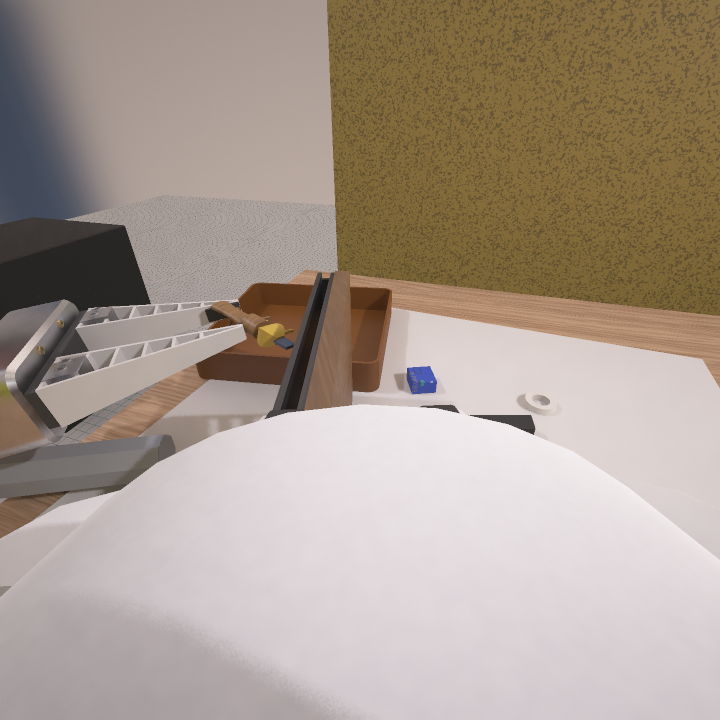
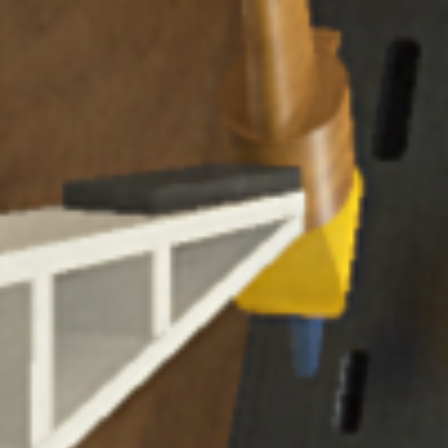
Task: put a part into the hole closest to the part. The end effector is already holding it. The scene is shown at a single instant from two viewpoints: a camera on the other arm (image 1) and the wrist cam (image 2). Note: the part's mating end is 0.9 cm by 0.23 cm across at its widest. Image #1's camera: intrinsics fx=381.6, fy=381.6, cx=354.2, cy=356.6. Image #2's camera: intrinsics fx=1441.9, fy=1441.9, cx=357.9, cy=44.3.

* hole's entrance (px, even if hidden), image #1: [307, 347]
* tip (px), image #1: [291, 346]
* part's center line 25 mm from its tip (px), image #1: [261, 329]
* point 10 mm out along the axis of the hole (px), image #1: [290, 347]
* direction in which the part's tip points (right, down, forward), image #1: [0.80, 0.44, -0.40]
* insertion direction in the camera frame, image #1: [1.00, 0.01, -0.04]
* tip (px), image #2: [310, 345]
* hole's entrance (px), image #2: [352, 390]
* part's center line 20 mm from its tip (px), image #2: [296, 213]
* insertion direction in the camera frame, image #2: [0.35, 0.35, 0.87]
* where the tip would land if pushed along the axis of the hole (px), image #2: [343, 360]
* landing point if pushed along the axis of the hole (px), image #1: [308, 346]
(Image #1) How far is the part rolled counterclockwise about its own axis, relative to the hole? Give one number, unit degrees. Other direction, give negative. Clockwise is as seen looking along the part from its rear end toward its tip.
10
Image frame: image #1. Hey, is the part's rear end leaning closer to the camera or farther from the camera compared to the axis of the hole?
farther
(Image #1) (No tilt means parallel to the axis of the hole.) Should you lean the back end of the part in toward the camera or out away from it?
toward
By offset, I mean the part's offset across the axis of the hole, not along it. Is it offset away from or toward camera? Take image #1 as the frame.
Away
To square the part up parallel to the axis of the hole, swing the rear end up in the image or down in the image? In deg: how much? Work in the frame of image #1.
25° down
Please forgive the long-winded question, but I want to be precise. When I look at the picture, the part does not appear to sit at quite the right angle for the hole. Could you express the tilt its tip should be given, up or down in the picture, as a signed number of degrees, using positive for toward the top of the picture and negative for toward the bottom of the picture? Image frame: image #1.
+25°
